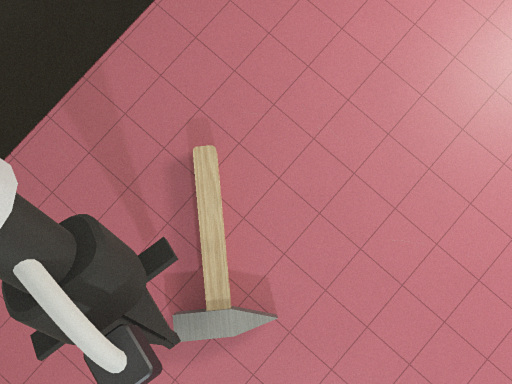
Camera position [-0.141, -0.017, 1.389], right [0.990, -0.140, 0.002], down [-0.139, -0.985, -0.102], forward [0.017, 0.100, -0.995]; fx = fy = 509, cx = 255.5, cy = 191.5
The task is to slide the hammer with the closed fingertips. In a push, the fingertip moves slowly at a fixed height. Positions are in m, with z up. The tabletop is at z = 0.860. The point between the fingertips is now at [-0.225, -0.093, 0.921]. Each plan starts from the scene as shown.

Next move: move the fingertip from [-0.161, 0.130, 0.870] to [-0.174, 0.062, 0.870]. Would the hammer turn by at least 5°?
No.

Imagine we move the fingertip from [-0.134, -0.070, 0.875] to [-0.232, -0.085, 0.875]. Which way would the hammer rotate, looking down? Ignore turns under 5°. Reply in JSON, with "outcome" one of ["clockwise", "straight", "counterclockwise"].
{"outcome": "counterclockwise"}

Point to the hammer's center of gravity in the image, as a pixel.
[216, 313]

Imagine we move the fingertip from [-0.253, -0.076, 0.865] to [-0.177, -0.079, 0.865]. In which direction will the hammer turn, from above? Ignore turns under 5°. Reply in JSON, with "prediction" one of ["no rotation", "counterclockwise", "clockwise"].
{"prediction": "no rotation"}

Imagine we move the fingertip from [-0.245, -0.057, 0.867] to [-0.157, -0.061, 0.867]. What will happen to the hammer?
It slides, and turns clockwise by about 45° (seen from above).

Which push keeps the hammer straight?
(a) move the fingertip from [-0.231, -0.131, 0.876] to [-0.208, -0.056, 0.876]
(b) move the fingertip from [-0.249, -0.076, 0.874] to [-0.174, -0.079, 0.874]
(b)

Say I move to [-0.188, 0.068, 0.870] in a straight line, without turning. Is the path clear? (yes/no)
no

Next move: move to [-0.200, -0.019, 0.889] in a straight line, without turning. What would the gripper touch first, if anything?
Nothing

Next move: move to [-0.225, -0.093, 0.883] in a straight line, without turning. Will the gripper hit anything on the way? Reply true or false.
true
